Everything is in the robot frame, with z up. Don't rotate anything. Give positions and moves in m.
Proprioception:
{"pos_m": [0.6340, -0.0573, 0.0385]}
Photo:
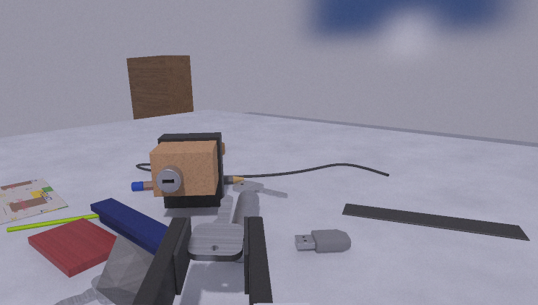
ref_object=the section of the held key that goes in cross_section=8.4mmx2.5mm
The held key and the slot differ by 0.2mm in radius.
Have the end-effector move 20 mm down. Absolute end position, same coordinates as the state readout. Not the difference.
[0.6340, -0.0573, 0.0185]
